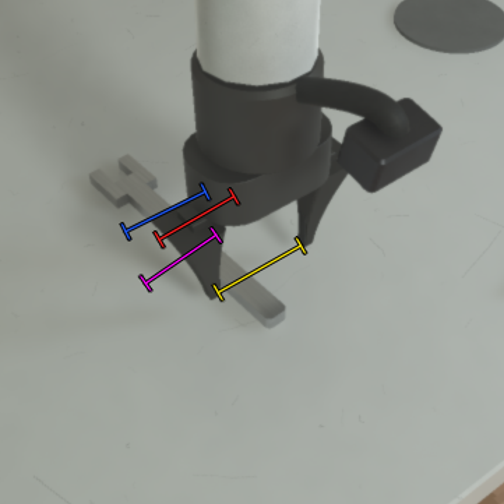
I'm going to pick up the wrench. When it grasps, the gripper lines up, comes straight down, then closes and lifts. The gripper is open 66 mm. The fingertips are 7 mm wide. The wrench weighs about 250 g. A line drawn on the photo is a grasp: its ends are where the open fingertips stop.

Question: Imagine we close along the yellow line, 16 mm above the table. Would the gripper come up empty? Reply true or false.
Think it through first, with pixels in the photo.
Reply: Open fingertips: (218, 292) and (300, 245)
Way in: clear.
Between the pads: nothing. They close 7 mm short of it.
Answer: true
